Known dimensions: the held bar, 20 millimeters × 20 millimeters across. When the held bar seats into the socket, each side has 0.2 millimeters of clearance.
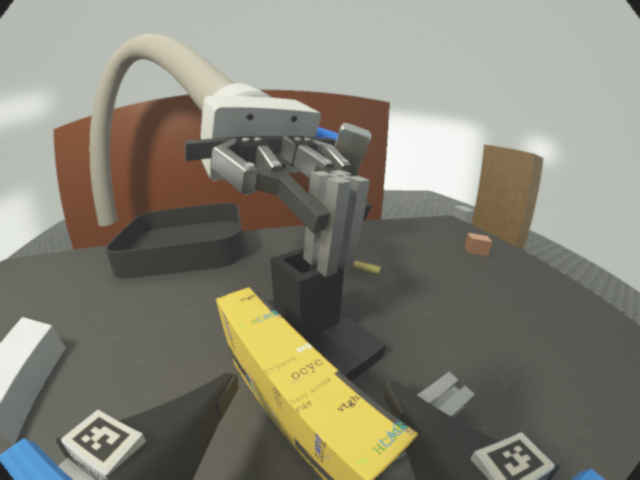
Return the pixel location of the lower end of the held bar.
(328, 262)
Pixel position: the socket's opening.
(306, 261)
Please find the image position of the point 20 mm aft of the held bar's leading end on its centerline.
(333, 229)
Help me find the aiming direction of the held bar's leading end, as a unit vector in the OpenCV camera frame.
[-0.10, 0.88, 0.46]
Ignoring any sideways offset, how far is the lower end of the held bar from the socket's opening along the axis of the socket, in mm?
1.3 mm
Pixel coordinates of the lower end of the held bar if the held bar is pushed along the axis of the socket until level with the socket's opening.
(328, 264)
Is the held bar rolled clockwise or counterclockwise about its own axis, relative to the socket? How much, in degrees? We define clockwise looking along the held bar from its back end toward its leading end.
1 degree clockwise
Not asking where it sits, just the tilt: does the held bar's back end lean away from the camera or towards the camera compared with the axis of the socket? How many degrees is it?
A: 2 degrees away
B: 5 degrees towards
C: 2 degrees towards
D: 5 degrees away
B
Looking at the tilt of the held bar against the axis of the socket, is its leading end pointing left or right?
left
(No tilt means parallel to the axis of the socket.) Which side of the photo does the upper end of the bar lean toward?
The right.
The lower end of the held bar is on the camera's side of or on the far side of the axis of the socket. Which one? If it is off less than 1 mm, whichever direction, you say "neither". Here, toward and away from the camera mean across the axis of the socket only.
camera's side
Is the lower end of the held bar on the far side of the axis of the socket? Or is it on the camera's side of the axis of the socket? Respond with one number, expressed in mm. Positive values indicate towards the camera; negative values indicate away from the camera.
3.2
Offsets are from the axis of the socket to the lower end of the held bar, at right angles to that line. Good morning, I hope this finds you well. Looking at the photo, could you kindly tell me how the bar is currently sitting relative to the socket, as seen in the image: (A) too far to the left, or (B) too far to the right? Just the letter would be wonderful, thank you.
B
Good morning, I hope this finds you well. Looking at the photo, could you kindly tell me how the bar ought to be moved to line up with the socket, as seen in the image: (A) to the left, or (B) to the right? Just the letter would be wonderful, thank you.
A
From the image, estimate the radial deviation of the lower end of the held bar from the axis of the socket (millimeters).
12.7
